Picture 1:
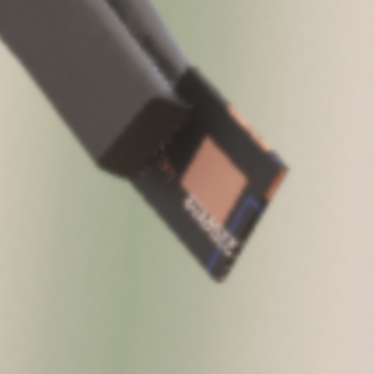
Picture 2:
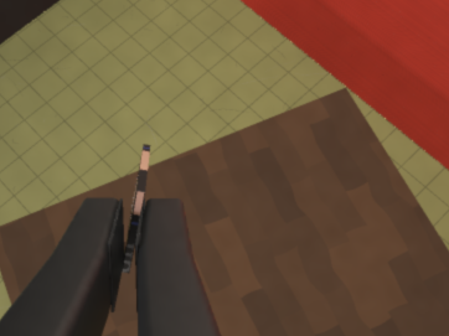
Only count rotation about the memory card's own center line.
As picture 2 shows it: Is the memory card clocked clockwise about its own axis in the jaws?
Yes
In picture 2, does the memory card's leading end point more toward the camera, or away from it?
Away
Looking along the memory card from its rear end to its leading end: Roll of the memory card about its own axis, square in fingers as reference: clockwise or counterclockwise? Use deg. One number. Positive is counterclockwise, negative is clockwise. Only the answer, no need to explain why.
-11
